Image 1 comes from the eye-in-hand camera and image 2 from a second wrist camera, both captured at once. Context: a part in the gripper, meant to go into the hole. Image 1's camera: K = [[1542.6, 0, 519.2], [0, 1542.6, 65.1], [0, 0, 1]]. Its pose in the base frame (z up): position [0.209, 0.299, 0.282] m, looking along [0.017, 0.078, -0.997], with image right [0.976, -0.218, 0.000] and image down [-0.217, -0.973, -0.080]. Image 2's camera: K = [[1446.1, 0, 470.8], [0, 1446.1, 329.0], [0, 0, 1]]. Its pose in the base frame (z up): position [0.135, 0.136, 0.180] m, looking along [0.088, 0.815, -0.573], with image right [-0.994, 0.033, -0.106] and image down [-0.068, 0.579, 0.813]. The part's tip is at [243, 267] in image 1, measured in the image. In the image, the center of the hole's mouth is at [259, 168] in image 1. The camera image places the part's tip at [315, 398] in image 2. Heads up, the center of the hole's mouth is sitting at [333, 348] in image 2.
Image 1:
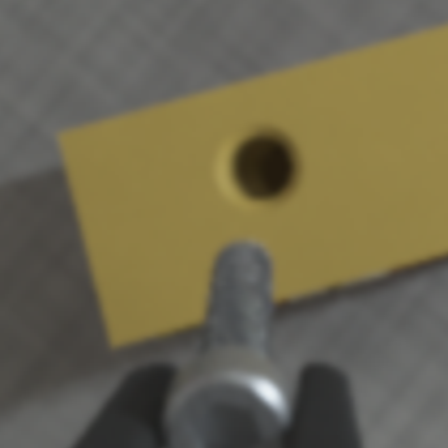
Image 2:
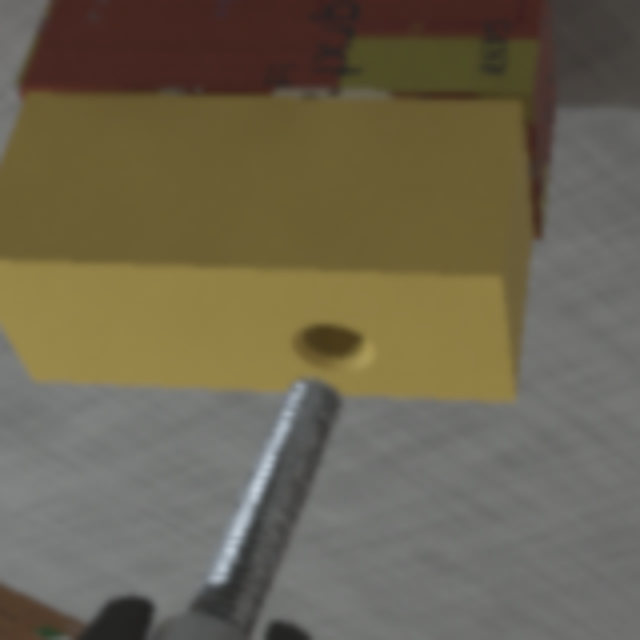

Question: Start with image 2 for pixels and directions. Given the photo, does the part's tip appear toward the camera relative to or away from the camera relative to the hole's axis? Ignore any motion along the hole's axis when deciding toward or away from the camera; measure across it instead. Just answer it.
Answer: toward
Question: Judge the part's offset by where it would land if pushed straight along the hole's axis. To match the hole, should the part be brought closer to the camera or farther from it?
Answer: Farther
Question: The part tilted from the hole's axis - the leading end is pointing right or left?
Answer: right
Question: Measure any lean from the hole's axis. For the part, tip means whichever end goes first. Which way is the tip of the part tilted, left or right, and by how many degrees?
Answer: Right, 8 degrees
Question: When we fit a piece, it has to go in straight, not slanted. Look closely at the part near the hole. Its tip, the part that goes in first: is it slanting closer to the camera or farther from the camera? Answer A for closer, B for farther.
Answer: B
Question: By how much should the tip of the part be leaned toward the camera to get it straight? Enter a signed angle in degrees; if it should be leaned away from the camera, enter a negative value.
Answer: 16°
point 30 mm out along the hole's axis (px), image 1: [217, 164]
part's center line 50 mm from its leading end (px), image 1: [226, 430]
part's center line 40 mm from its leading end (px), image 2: [217, 627]
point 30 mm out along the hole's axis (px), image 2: [297, 530]
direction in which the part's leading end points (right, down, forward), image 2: [0.19, -0.60, 0.78]
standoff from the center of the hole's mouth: 17.0 mm
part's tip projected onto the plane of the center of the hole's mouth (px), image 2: [336, 296]
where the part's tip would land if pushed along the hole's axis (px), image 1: [264, 261]
